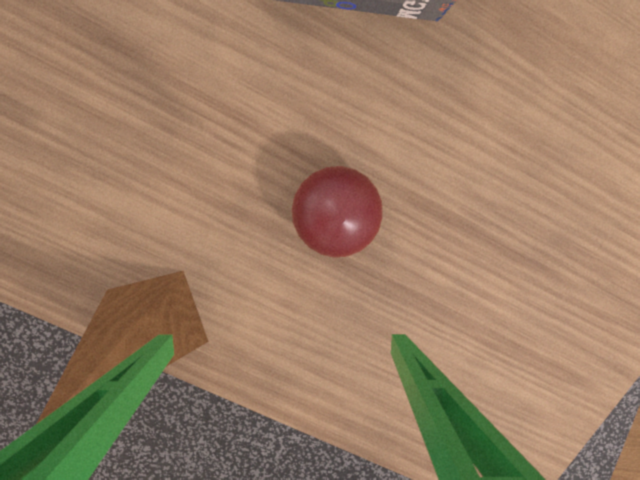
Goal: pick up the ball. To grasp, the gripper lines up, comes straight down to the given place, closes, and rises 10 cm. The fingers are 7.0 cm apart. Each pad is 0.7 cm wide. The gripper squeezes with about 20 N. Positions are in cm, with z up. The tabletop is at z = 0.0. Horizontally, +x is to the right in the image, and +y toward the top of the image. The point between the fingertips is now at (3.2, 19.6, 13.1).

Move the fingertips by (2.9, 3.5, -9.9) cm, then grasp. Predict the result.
It's held firmly, and lifts cleanly.
